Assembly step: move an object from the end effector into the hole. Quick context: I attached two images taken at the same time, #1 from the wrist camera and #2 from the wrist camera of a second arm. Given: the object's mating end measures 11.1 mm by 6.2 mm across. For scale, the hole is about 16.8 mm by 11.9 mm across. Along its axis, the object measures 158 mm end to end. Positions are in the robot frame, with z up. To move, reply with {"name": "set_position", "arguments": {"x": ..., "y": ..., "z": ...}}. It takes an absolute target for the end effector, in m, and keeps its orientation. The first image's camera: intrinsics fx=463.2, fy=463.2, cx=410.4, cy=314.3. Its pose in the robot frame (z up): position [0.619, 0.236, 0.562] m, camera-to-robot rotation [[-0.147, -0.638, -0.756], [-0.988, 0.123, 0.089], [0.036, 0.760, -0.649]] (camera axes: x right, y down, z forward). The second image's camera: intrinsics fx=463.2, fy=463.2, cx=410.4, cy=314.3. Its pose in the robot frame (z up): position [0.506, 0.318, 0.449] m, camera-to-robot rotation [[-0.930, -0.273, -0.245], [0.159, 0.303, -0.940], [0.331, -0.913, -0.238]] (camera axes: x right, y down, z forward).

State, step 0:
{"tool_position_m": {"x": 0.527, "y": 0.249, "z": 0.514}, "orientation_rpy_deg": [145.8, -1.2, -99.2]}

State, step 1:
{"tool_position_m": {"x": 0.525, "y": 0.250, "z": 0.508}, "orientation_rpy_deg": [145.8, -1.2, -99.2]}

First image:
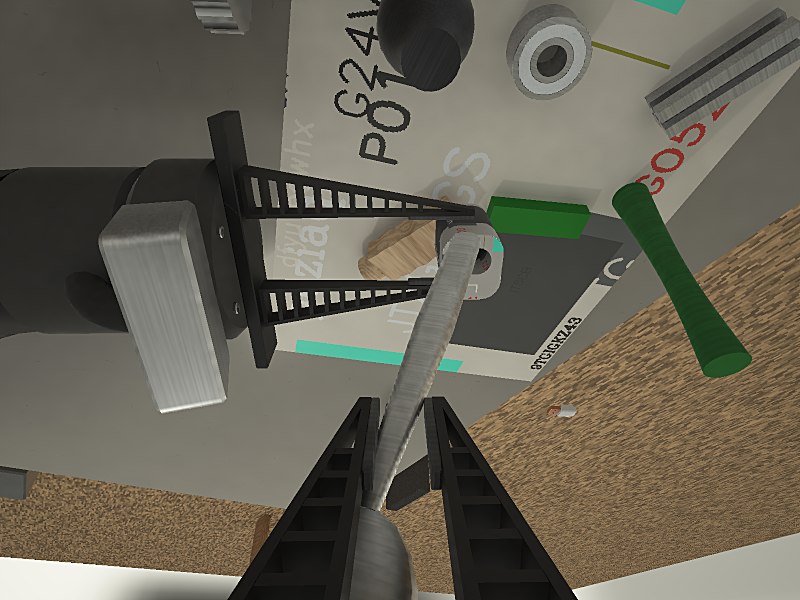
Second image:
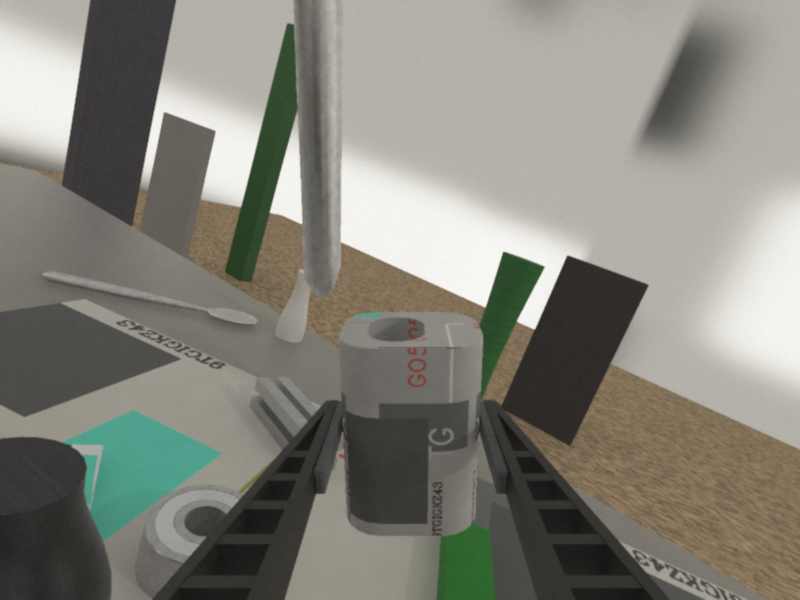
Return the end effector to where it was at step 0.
{"name": "set_position", "arguments": {"x": 0.527, "y": 0.249, "z": 0.514}}

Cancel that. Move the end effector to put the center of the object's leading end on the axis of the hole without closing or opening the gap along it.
{"name": "set_position", "arguments": {"x": 0.511, "y": 0.249, "z": 0.513}}
